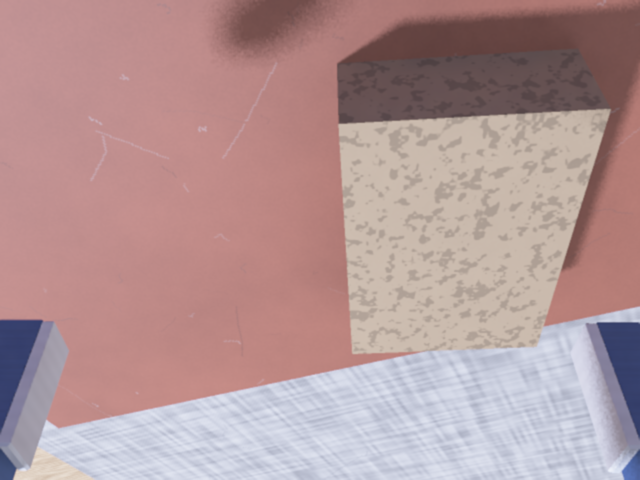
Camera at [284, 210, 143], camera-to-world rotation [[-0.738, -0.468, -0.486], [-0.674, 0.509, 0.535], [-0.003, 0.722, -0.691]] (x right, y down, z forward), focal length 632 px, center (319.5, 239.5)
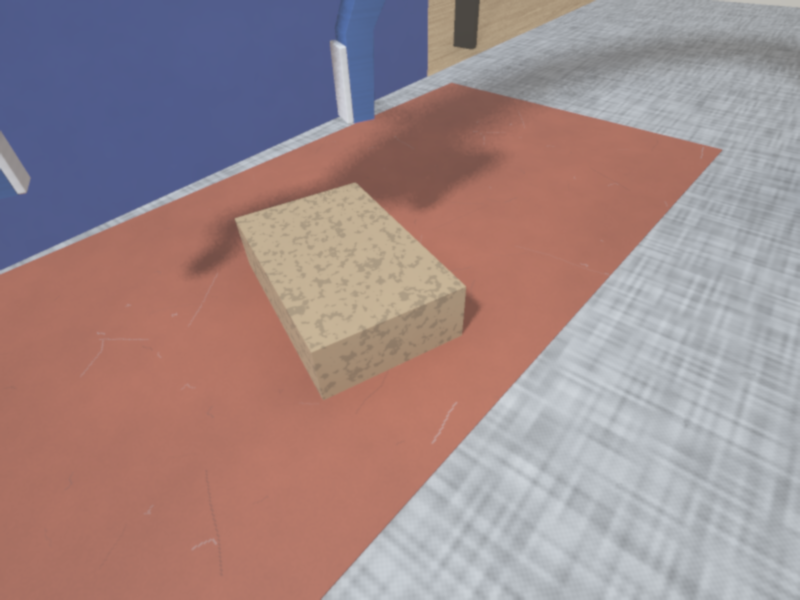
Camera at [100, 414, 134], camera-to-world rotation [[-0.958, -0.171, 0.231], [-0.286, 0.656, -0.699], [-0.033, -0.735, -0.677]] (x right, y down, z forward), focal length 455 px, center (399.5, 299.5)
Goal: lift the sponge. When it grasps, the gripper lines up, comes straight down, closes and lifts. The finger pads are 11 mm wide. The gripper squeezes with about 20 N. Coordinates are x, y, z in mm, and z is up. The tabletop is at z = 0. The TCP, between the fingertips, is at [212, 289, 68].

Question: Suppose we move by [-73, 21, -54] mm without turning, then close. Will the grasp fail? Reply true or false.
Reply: false
